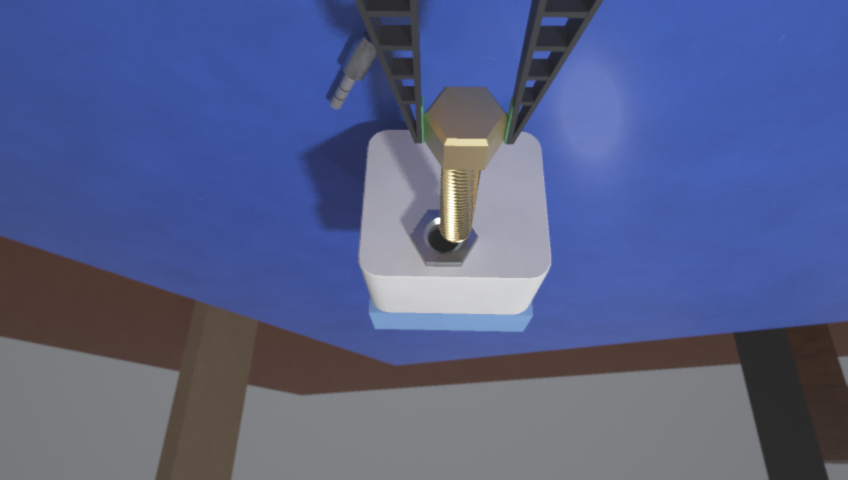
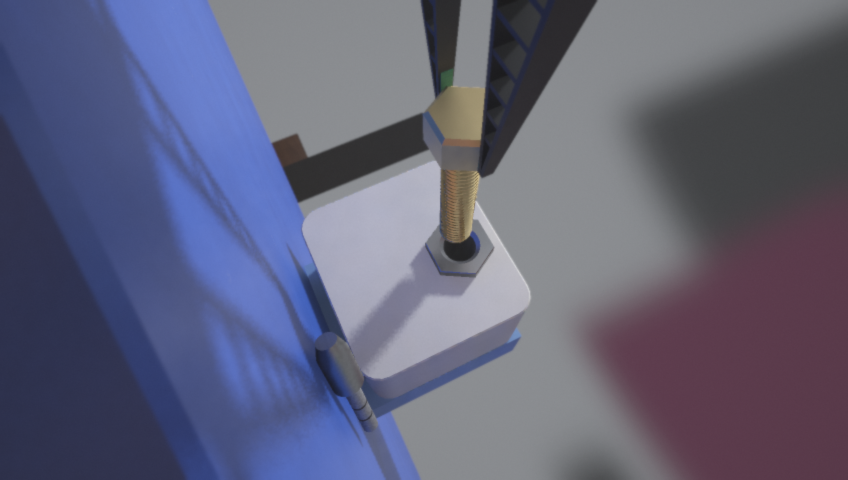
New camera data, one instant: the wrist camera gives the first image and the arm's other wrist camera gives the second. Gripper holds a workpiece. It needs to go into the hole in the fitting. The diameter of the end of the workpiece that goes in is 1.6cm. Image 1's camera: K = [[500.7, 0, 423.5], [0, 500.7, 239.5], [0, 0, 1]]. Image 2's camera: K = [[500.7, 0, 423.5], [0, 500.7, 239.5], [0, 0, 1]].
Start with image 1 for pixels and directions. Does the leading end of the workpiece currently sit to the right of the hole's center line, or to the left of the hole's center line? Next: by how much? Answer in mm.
right, 5.5 mm
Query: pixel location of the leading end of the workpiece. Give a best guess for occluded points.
(455, 228)
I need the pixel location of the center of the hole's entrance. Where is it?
(443, 235)
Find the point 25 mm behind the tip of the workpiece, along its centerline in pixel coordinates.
(457, 203)
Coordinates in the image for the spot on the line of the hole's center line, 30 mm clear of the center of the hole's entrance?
(445, 206)
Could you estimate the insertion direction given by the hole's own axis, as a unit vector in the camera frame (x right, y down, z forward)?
[0.02, 0.43, 0.90]
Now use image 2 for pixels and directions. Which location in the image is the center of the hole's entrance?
(459, 244)
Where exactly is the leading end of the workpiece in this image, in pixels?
(455, 229)
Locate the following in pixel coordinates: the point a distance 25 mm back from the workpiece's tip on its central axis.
(457, 204)
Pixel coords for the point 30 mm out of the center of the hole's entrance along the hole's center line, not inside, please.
(463, 216)
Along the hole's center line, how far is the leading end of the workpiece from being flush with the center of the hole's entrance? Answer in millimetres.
7.7 mm
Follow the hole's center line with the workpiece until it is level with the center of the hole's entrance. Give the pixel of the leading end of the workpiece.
(454, 235)
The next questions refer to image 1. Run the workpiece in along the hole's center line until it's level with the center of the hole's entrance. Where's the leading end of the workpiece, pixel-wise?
(454, 235)
